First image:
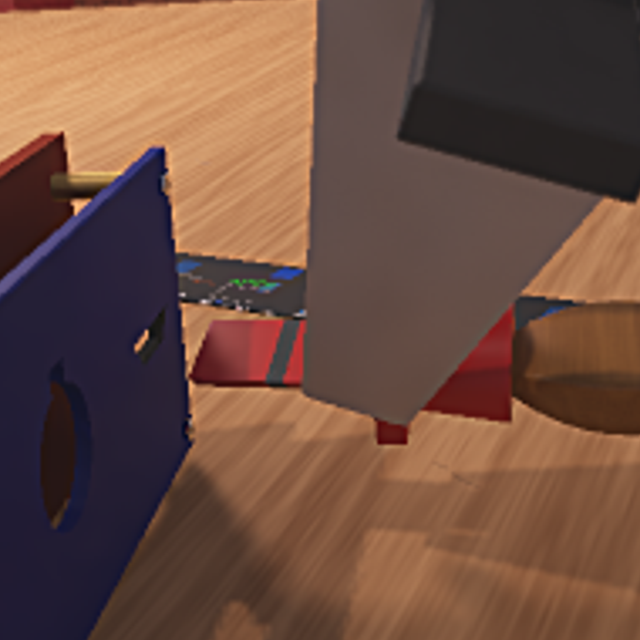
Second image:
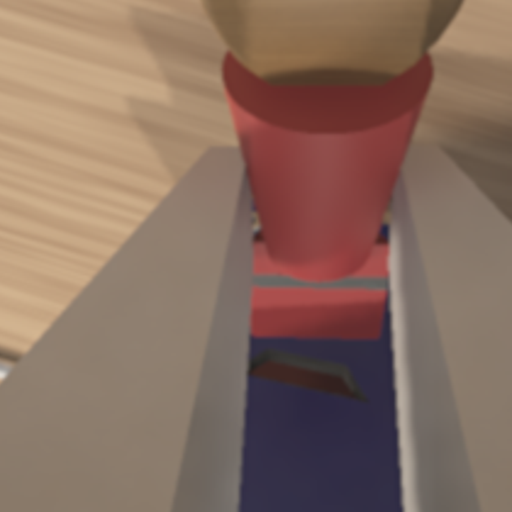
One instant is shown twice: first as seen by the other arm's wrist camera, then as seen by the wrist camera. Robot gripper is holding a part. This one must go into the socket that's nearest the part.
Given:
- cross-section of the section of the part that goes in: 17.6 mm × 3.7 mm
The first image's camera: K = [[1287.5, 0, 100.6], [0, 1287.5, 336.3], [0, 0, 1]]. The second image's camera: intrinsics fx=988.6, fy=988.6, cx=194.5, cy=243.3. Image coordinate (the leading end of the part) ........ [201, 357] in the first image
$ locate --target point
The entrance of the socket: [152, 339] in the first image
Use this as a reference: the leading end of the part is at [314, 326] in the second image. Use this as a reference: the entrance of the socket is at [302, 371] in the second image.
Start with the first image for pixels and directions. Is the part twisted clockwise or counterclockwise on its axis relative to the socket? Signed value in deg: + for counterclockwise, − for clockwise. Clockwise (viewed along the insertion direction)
13

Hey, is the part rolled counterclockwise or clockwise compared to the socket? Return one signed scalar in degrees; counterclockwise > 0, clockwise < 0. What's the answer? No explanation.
13

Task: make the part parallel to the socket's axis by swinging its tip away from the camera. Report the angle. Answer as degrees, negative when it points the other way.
-1

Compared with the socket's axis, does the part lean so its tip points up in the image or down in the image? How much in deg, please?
0°
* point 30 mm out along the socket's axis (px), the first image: [329, 340]
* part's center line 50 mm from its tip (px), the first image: [512, 363]
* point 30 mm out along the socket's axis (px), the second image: [300, 253]
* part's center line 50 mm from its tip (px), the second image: [326, 68]
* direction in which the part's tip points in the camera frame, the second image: [0.08, 0.58, 0.81]
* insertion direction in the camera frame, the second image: [0.10, 0.58, 0.81]
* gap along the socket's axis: 8.5 mm
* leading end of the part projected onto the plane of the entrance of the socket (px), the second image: [314, 356]
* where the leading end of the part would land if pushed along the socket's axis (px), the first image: [152, 357]
